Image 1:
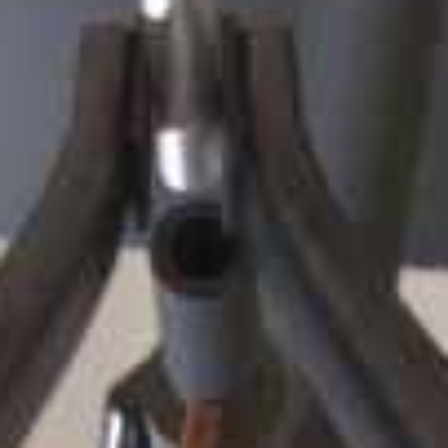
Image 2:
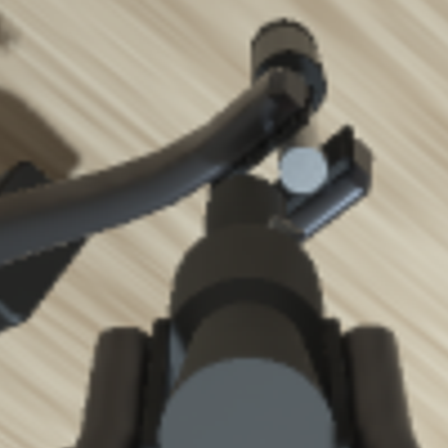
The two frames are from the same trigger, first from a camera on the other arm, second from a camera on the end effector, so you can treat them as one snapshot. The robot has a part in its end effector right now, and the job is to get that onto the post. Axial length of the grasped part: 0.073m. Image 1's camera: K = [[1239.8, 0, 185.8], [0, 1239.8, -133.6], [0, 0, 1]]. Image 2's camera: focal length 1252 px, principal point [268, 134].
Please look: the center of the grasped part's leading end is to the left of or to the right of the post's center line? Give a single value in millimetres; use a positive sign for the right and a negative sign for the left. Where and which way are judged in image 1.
0.5

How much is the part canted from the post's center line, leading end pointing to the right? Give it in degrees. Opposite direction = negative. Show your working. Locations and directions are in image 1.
Leading end at [203, 247]
50 mm back along its center line: [219, 432]
If it were straight, that would be at [219, 432]
The difference has a component of 0.0 px to the left
At about 7.06 px/mm, that's 0.0 / 7.06 = 0.0 mm
Its tail end leans asin(0.0 / 50) = 0° that way
Answer: 0

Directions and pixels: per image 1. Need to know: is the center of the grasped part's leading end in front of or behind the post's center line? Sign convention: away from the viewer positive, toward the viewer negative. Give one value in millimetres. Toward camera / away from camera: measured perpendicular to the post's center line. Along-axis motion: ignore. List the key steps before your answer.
Image 1: leading end at [203, 247], post at [192, 163]
Image 2: leading end at [246, 212], post at [303, 170]
Let g be the gap along the axis, d the offset away from image 1's camera, and s the offset to the right in image 1
s ≈ 0.5 mm
In image 1 it looks 9.4 mm out along the axis: 0.56 g - 0.83 d = 9.4
In image 2 it looks -9.9 mm across the axis (right is positive): 0.86 d - 0.51 s = -9.9
Solving: g = 0.2 mm, d = -11.2 mm
Answer: -11.2
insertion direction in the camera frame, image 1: [-0.05, -0.73, -0.68]
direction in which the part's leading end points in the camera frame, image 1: [-0.05, -0.73, -0.68]
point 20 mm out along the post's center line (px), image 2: [309, 209]
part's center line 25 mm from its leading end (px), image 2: [246, 268]
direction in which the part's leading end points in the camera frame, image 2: [-0.02, -0.25, 0.97]
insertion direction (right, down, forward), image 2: [-0.02, -0.25, 0.97]
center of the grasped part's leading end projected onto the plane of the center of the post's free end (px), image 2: [246, 212]
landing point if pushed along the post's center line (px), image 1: [203, 246]
